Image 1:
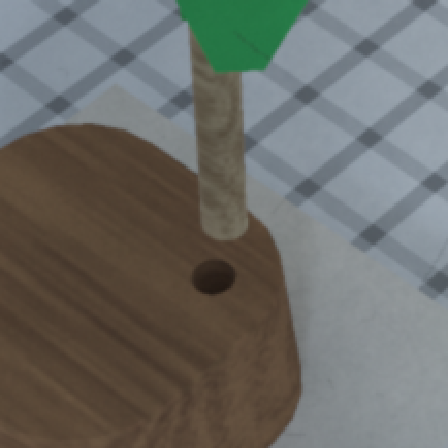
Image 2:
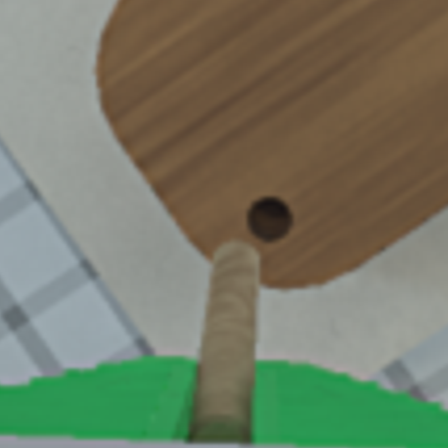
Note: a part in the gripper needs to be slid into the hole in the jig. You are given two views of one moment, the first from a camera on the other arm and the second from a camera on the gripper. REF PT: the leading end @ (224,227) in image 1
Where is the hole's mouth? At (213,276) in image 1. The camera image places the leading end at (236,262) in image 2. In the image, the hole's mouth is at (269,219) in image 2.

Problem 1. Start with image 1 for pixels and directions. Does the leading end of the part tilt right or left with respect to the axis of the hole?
Left
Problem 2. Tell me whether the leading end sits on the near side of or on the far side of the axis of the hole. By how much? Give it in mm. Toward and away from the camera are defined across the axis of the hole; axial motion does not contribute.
Near side, 2.5 mm
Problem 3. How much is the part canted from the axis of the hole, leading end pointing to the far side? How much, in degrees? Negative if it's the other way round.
-3
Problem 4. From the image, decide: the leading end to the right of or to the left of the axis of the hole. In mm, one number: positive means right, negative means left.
2.3
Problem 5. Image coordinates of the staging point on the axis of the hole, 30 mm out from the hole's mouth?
(161,65)
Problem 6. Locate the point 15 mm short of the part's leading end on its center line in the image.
(218,111)
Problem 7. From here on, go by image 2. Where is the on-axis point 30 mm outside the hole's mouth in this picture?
(246,287)
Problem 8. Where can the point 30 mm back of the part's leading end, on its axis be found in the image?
(223,395)
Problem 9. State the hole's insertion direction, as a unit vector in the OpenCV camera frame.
[0.00, -0.11, 0.99]
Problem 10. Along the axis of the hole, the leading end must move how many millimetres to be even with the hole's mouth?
10.1 mm
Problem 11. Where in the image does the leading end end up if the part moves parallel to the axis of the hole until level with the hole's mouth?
(244,241)
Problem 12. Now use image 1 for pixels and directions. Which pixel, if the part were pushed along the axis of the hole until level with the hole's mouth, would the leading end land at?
(239,291)
